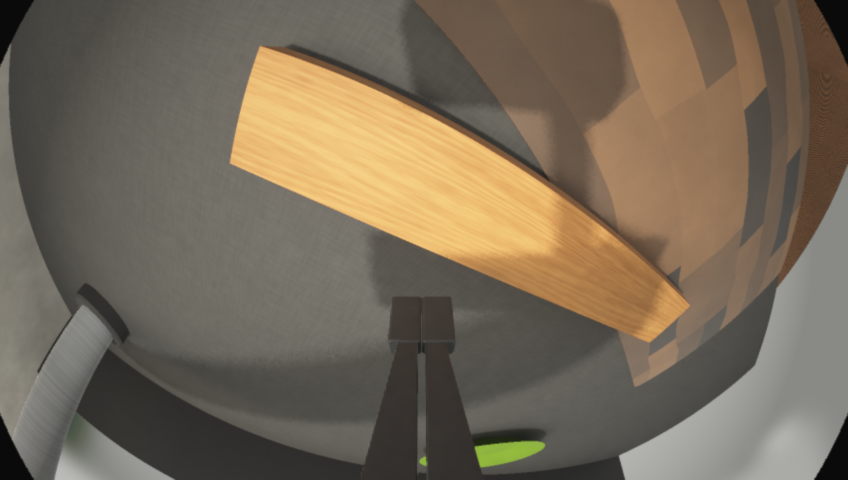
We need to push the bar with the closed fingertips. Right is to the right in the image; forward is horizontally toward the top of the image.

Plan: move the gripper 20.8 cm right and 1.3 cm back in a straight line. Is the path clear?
Yes
